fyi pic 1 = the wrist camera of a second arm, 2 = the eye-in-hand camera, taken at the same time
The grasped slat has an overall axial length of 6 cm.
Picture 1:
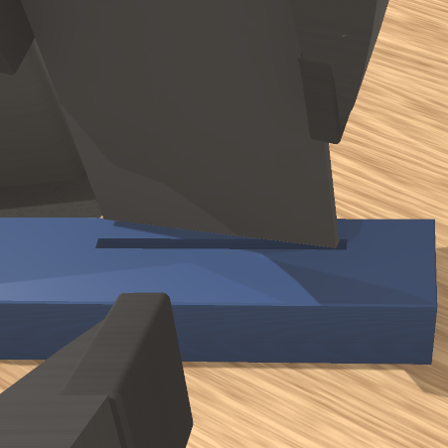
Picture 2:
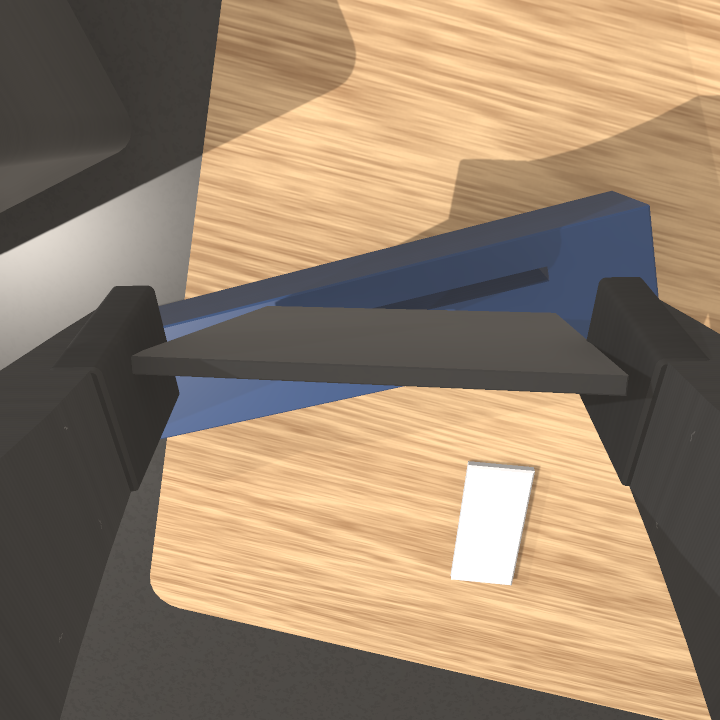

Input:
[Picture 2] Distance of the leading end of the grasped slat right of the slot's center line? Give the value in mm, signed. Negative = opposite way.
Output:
0

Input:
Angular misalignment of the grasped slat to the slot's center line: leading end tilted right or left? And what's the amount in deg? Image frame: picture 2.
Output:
Right, 5.4 degrees

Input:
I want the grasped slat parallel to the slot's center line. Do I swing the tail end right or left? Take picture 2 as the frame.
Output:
Right

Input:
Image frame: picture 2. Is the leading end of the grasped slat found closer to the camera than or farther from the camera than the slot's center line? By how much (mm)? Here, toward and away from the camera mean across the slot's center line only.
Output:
0 mm

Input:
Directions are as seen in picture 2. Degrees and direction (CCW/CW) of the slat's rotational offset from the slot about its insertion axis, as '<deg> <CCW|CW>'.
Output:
14.2 CW

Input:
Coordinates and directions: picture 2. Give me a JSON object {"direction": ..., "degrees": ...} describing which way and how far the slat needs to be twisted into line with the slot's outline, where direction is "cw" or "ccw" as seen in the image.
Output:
{"direction": "ccw", "degrees": 14.2}

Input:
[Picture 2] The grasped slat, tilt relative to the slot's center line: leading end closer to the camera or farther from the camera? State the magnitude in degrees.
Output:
Farther, 10.6 degrees

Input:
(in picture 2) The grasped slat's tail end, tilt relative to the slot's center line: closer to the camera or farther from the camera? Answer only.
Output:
Closer
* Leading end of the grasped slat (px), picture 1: (217, 230)
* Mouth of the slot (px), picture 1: (220, 243)
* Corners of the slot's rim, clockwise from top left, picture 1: (98, 238), (347, 239), (346, 249), (95, 248)
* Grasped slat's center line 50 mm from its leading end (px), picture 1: (165, 23)
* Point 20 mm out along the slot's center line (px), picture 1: (204, 185)
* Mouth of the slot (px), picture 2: (405, 307)
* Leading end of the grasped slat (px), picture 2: (405, 314)
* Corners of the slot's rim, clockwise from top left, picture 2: (270, 332), (547, 266), (549, 281), (275, 345)
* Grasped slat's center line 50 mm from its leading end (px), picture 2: (372, 359)
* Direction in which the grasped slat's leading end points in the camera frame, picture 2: [0.16, -0.20, 0.97]
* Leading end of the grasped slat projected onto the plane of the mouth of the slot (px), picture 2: (405, 308)
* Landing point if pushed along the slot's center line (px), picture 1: (220, 244)

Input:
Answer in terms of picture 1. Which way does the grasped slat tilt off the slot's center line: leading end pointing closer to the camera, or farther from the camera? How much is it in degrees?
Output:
Closer, 11.9 degrees
